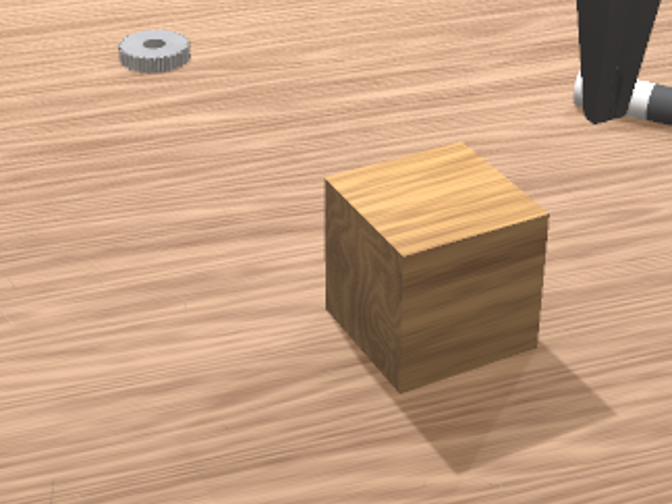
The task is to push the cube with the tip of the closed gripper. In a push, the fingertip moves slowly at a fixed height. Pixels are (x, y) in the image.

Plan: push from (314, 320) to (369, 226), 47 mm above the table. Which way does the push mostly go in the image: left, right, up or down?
up

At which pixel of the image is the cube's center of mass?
(432, 263)

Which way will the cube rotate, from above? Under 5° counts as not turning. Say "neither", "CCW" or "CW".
CW
